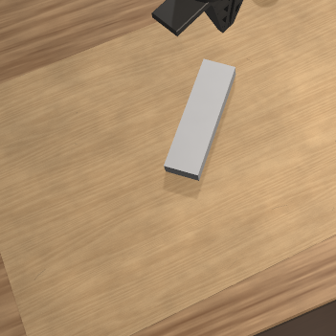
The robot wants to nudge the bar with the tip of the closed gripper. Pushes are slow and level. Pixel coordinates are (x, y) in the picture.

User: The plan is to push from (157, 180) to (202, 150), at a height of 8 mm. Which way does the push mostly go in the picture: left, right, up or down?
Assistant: right

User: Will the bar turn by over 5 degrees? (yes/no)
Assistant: yes
